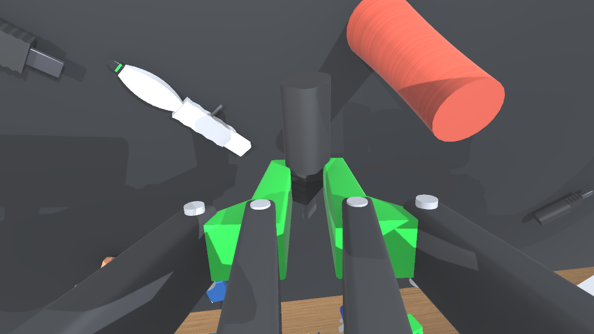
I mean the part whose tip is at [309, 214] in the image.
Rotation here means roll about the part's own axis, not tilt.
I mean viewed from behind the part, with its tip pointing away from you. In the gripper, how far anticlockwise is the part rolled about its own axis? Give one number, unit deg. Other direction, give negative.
-30

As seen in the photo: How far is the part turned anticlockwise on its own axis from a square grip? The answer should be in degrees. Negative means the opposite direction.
-30
